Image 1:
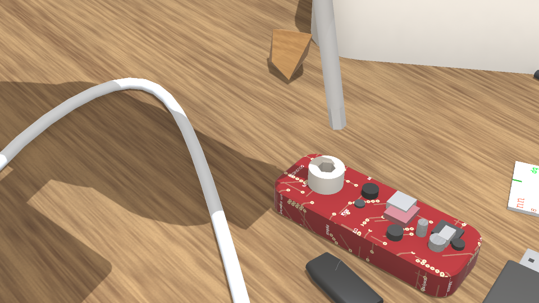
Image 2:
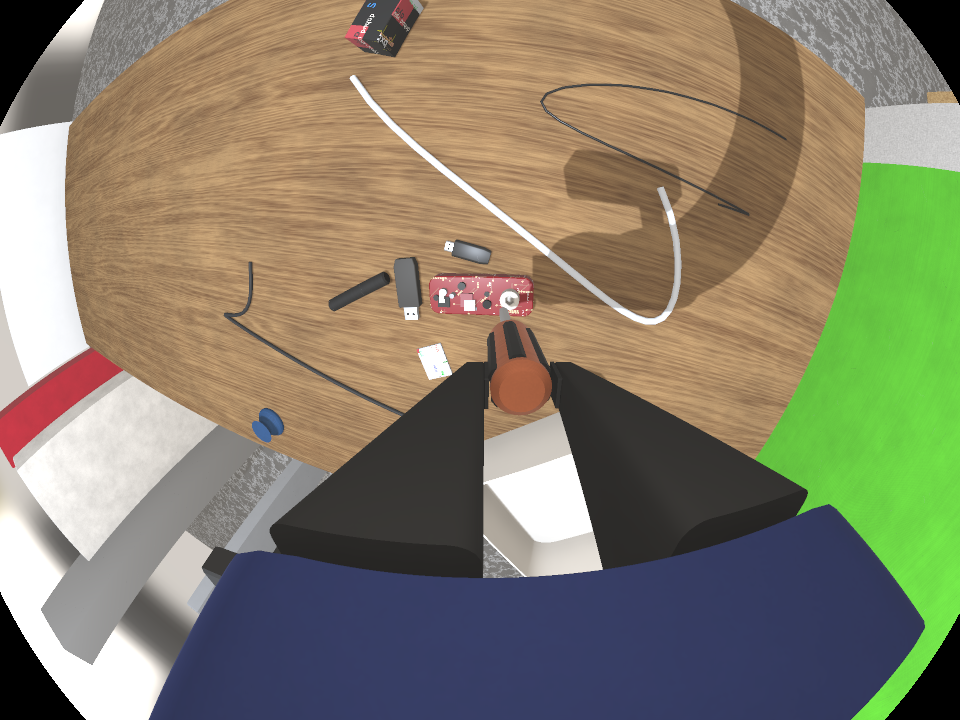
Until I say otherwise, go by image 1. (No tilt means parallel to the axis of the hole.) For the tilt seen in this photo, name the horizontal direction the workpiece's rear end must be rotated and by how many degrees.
Right, 10°

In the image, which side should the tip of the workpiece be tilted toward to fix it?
Left

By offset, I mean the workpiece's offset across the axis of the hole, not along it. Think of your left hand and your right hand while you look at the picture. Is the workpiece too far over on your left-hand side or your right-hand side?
It's too far over on the right-hand side.
